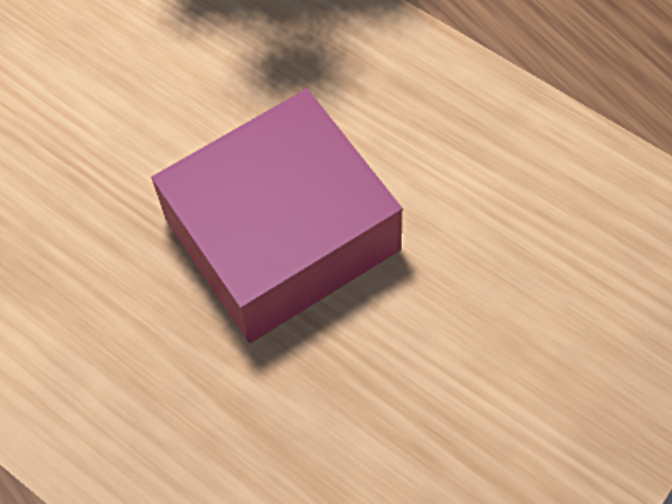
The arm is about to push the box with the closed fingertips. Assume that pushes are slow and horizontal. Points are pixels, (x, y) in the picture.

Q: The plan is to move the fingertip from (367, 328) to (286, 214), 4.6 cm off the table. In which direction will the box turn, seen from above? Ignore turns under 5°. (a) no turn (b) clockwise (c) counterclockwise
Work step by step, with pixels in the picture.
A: In the picture, it goes mostly up.
The center of mass is at (278, 214). Projected to the push's height, it's at (276, 198).
The push's line passes through the center of mass.
Pushing up, through the center of mass, slides it with almost no turn.
Answer: a
